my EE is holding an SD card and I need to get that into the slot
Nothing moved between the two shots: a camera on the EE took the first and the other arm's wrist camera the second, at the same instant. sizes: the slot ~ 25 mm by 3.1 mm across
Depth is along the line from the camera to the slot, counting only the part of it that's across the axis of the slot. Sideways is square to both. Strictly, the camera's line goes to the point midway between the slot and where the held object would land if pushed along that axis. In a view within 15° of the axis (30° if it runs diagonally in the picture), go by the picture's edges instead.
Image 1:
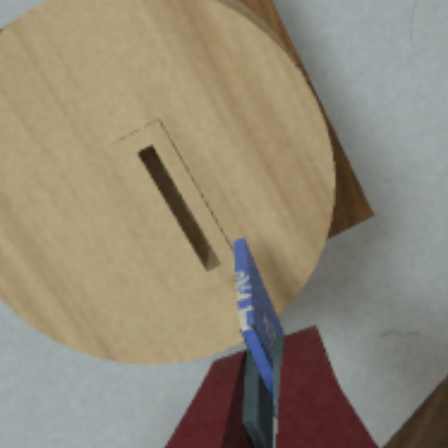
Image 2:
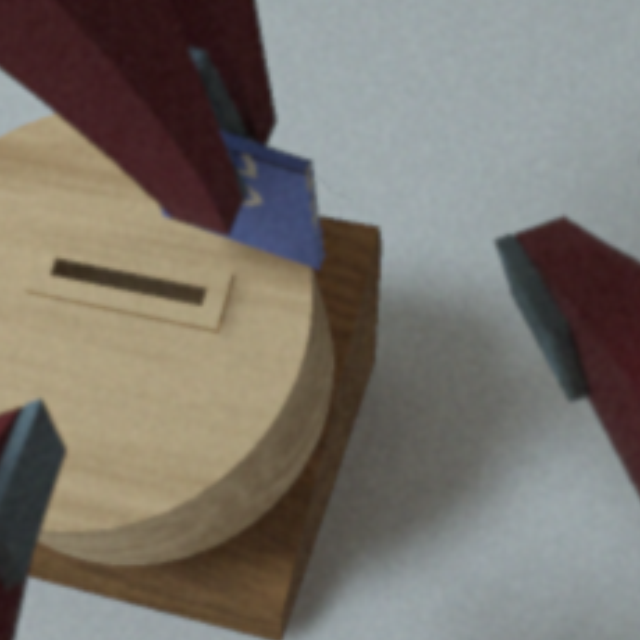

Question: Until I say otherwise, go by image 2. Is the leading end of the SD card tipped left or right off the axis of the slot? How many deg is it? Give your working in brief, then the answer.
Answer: Leading end at [242, 237]
10 mm back along its center line: [235, 209]
If it were straight, that would be at [230, 208]
The difference has a component of 3.2 px right
At about 7.37 px/mm, that's 3.2 / 7.37 = 0.4 mm
Its tail end leans asin(0.4 / 10) = 2° that way, so its leading end points left
Final answer: left, 2 degrees

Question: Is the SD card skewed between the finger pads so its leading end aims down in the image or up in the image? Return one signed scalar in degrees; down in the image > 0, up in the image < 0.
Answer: 1

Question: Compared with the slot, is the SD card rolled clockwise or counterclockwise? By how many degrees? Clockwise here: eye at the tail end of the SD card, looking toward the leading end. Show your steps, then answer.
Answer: Across its leading end, its midline runs from [166, 211] to [321, 263]
Matched to the slot, that would run from [163, 220] to [324, 254]
So it's rolled about 7° clockwise
Final answer: clockwise, 7 degrees
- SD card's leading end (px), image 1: [263, 298]
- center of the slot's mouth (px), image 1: [180, 210]
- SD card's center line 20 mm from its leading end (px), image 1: [271, 354]
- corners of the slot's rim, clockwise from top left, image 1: [136, 152], [152, 144], [221, 264], [207, 272]
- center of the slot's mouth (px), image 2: [127, 281]
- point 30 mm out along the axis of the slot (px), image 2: [69, 199]
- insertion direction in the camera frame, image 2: [0.15, 0.33, 0.93]
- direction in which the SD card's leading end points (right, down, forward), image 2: [0.09, 0.31, 0.95]
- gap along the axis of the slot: 9.8 mm
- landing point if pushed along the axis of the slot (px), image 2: [253, 262]
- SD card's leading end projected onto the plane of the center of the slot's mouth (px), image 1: [261, 277]

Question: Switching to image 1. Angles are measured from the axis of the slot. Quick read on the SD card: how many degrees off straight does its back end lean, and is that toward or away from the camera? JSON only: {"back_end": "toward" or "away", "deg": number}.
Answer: {"back_end": "away", "deg": 3}

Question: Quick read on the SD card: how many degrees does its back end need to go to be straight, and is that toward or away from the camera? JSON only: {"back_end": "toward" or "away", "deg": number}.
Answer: {"back_end": "toward", "deg": 3}

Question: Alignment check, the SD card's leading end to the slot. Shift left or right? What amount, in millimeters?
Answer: left, 15.1 mm
